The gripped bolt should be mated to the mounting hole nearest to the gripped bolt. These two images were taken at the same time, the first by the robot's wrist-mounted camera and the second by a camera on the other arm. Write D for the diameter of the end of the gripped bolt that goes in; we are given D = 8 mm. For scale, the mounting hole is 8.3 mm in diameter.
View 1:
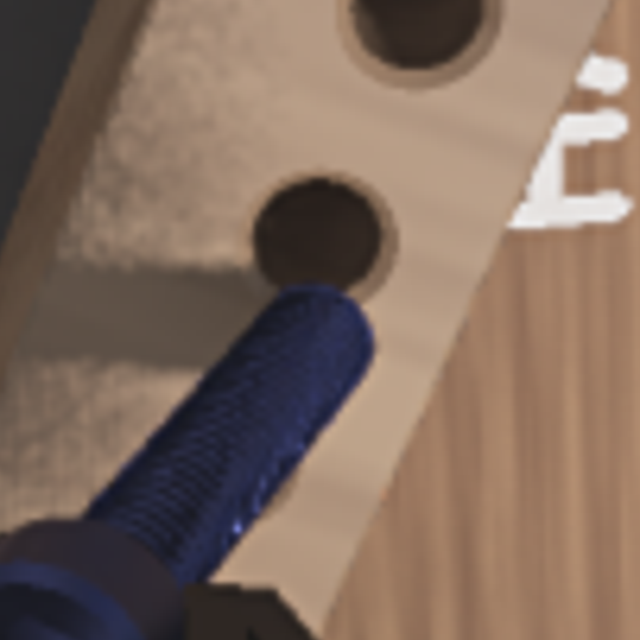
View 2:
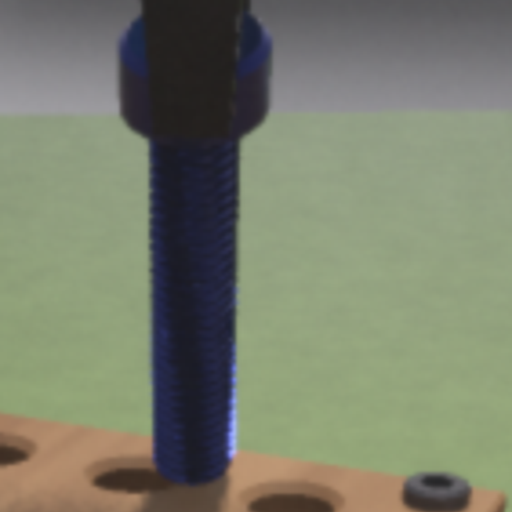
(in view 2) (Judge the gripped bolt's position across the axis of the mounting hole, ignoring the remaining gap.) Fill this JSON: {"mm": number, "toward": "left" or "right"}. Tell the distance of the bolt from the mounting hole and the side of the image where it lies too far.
{"mm": 5.7, "toward": "right"}
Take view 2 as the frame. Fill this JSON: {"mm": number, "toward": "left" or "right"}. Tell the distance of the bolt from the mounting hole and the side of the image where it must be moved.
{"mm": 5.7, "toward": "left"}
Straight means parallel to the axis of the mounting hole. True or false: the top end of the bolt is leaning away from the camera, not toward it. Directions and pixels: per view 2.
False
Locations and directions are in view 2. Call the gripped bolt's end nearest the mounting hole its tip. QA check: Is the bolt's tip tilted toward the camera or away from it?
The tip is tilted 21.9° away from the camera.
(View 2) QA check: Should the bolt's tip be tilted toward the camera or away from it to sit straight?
The tip should be tilted 21.9° toward the camera.
